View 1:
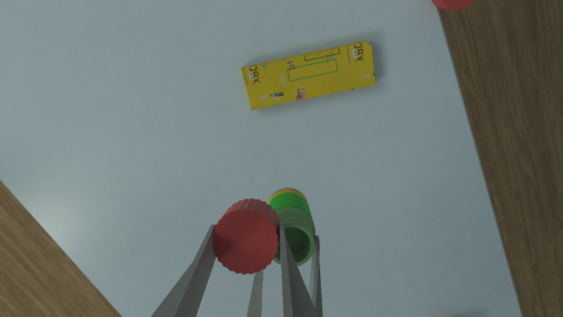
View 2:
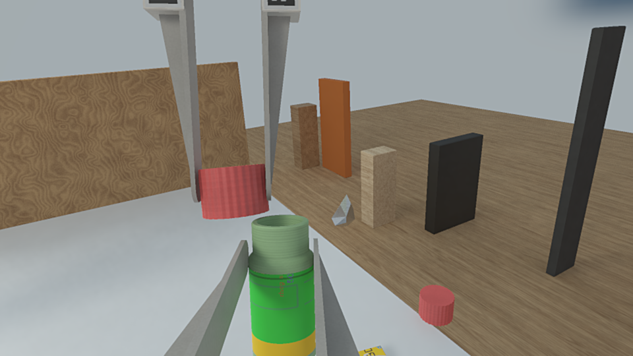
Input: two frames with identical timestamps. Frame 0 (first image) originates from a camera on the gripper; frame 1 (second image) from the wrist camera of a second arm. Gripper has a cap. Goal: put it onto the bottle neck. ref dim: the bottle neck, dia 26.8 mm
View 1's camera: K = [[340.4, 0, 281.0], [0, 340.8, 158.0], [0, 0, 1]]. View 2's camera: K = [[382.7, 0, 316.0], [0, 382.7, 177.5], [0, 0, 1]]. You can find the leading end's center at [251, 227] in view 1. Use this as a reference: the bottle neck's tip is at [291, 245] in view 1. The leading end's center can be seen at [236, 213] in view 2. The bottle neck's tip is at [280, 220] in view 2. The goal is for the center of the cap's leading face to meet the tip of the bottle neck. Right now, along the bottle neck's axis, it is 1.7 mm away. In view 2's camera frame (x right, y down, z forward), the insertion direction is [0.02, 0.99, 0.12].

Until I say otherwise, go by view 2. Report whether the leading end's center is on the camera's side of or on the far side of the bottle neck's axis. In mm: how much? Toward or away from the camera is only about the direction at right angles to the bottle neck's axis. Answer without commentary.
far side, 13.6 mm
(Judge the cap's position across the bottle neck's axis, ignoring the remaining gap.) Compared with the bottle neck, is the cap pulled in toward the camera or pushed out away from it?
Pushed out
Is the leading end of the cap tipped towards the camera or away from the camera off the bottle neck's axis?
towards
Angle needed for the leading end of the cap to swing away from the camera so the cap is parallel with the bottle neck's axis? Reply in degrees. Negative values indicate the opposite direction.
5
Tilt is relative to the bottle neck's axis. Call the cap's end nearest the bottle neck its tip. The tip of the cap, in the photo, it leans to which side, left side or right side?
right
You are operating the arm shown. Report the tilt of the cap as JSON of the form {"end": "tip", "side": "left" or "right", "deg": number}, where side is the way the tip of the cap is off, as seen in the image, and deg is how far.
{"end": "tip", "side": "right", "deg": 3}
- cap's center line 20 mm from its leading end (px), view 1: [245, 239]
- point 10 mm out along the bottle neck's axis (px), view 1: [291, 253]
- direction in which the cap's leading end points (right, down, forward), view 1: [0.05, -0.11, 0.99]
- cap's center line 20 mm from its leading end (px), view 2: [232, 173]
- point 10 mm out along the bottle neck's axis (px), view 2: [279, 199]
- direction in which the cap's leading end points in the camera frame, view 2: [0.09, 0.99, 0.05]
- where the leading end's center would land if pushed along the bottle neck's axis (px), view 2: [236, 216]
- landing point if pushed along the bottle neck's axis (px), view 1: [251, 226]
